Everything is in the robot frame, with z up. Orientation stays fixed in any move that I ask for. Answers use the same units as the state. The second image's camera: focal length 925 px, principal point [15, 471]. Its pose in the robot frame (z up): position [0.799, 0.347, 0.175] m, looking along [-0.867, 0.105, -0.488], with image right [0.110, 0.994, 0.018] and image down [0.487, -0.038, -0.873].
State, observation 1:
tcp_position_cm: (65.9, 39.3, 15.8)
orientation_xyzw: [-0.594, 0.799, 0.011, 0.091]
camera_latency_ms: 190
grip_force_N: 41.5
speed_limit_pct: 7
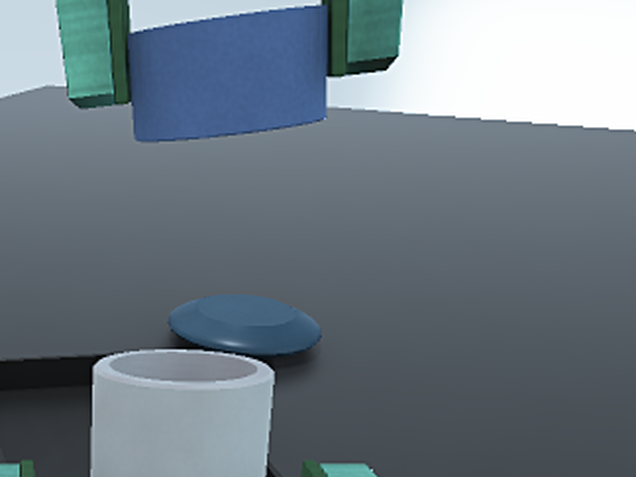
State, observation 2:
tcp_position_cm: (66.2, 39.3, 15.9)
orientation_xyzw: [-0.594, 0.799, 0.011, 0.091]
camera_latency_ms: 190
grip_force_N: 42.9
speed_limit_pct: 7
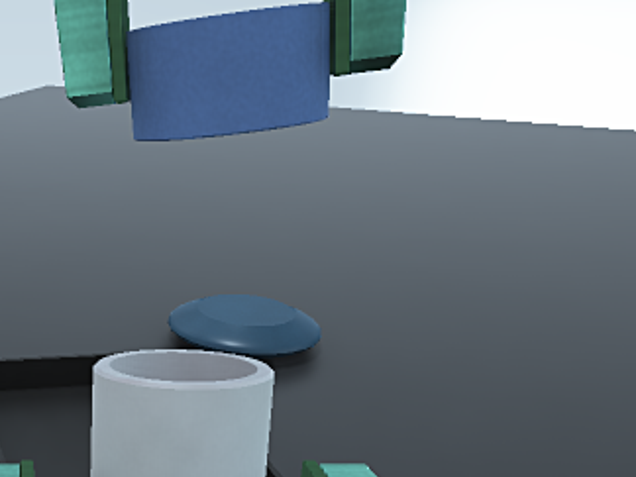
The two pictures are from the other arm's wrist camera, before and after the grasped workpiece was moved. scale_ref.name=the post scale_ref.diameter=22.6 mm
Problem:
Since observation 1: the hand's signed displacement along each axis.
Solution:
(0.3, 0.0, 0.1)
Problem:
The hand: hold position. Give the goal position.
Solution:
(66.2, 39.3, 15.9)
